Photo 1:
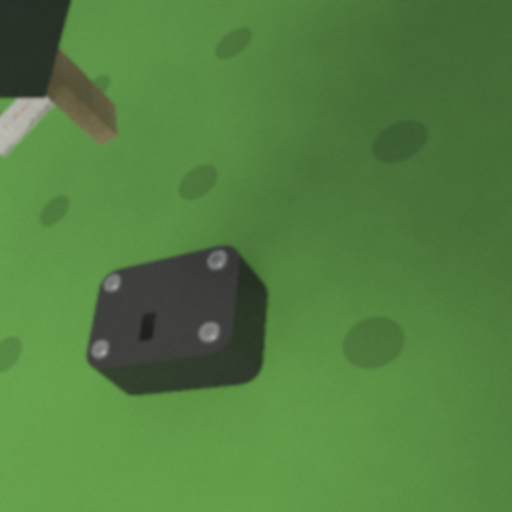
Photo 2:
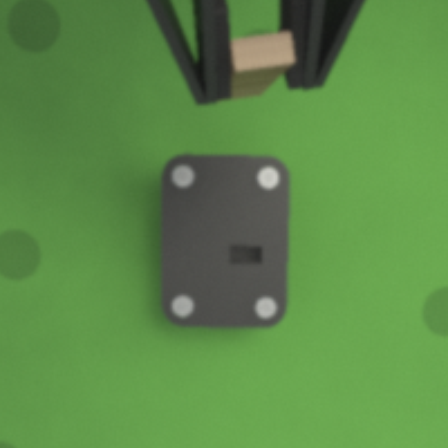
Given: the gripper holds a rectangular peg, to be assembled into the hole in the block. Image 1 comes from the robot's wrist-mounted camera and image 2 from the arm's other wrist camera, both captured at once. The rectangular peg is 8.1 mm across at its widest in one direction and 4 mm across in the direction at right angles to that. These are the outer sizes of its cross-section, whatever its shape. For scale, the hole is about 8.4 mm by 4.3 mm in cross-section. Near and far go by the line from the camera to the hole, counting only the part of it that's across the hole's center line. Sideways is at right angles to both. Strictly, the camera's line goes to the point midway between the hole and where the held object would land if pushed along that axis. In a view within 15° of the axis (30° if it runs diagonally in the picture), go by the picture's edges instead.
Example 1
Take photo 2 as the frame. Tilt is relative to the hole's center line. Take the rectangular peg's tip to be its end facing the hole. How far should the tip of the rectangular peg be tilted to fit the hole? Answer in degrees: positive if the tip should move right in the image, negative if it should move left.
+7°
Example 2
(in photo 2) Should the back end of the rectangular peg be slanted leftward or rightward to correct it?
It should be slanted leftward.
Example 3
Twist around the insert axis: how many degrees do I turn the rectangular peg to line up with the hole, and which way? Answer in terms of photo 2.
10°, clockwise
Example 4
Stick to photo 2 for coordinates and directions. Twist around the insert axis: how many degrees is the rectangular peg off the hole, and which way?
10°, counterclockwise
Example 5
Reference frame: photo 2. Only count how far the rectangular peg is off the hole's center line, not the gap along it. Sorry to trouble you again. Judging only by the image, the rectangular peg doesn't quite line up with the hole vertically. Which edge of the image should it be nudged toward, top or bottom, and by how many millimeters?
Bottom, 30.8 mm
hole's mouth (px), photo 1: x=147, y=326
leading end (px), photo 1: x=107, y=124
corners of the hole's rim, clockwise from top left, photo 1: x=142, y=314, x=156, y=311, x=152, y=339, x=138, y=341
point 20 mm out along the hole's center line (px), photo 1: x=105, y=288
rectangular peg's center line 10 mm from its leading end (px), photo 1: x=74, y=93
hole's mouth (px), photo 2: x=245, y=254
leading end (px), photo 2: x=237, y=86
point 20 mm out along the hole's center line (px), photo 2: x=245, y=257
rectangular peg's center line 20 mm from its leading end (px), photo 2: x=251, y=67
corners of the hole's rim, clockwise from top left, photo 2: x=229, y=245, x=262, y=246, x=262, y=263, x=229, y=262
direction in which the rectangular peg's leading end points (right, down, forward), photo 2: [-0.13, -0.19, 0.97]
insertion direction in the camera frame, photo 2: [0.00, -0.18, 0.98]
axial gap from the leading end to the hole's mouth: 66.3 mm
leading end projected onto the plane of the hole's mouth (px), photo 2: x=242, y=127
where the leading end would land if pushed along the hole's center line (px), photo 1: x=260, y=302
